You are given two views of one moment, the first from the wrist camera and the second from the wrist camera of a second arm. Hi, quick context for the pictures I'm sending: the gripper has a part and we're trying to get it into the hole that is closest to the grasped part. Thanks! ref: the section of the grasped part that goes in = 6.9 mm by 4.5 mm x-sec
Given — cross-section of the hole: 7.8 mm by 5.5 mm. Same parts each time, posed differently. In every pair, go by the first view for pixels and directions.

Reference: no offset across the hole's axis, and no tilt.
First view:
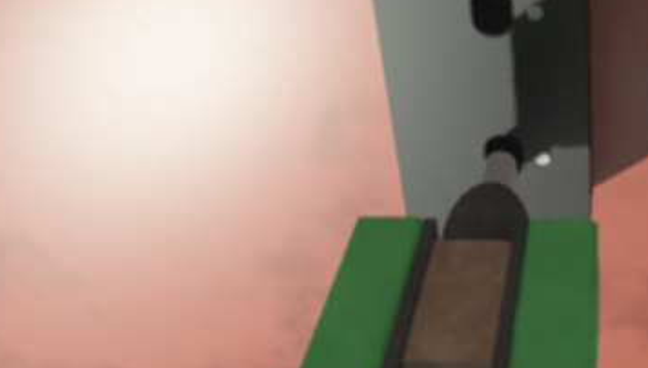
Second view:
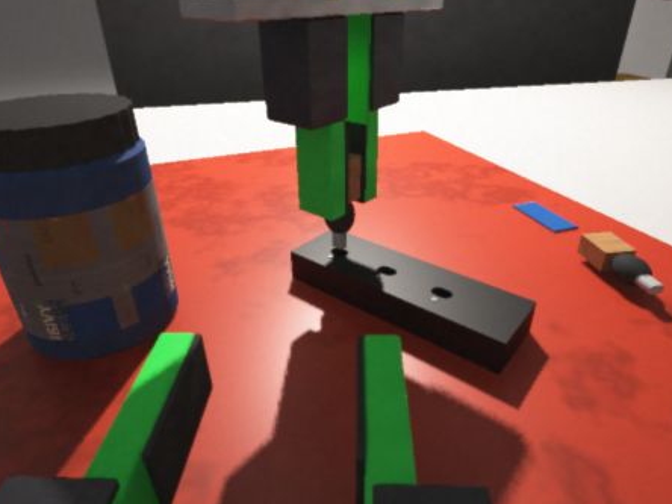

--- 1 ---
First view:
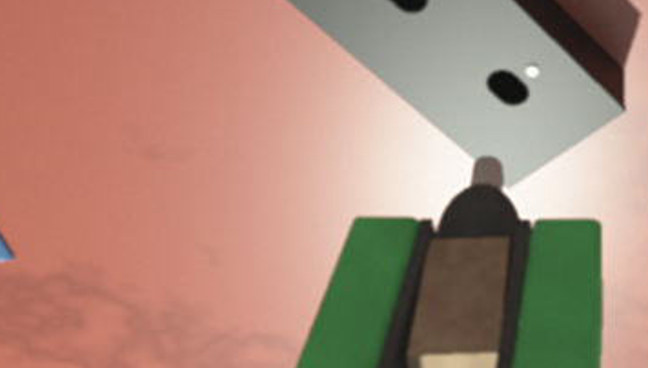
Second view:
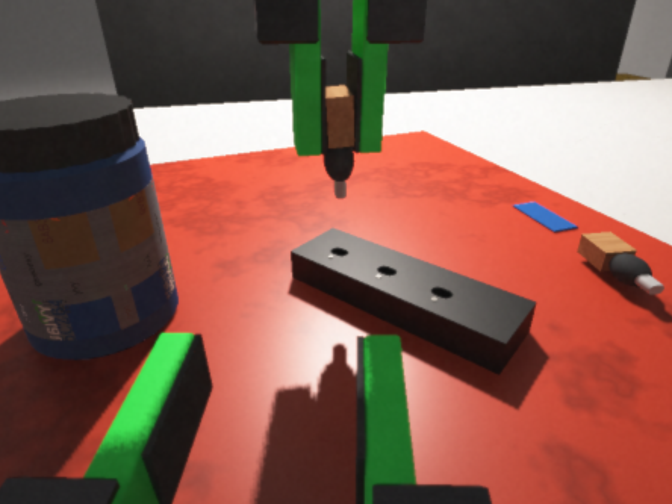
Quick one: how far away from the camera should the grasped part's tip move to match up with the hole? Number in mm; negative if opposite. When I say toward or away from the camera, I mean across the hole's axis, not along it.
4.3

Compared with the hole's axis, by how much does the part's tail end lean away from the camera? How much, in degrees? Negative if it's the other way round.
-3.6

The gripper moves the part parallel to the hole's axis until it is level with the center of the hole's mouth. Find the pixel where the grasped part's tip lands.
(507,67)

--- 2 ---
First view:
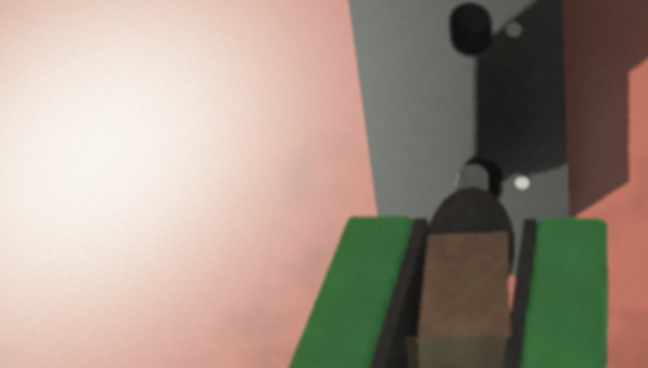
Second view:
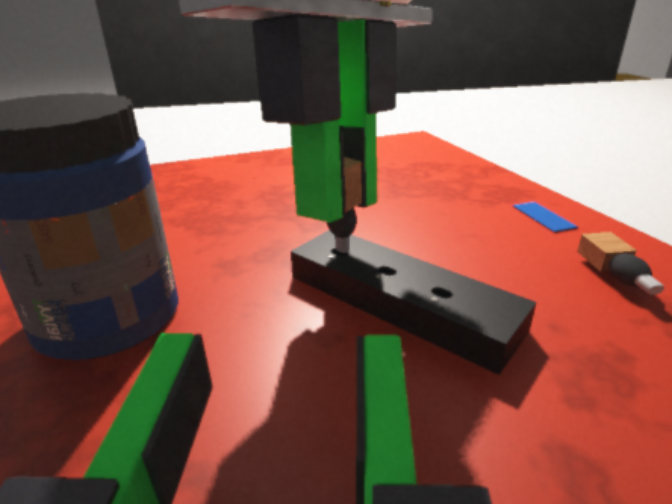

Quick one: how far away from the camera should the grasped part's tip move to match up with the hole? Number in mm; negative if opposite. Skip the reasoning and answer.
0.3

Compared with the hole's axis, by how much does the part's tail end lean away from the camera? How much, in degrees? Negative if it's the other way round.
-0.9

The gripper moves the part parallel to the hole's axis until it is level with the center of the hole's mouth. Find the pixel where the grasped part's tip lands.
(472,180)

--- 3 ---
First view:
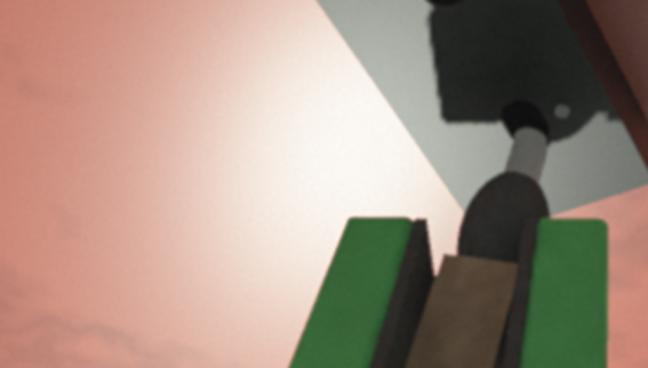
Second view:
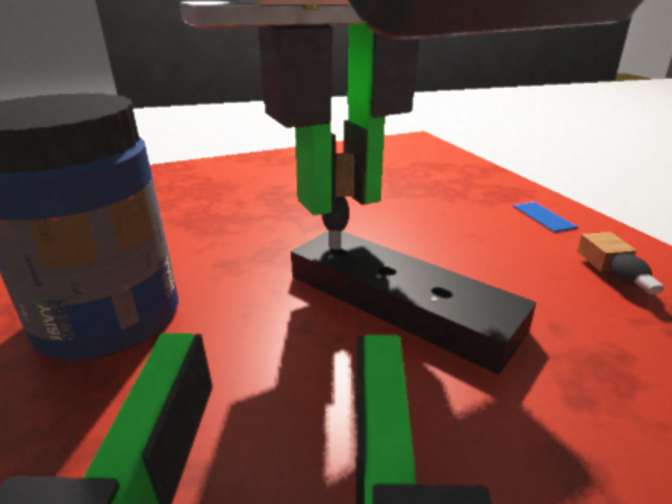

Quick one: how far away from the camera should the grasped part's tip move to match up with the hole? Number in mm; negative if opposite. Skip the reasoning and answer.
-2.3

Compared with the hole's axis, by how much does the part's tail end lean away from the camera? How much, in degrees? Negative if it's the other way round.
17.1

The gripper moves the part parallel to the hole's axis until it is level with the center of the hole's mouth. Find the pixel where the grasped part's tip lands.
(532,137)
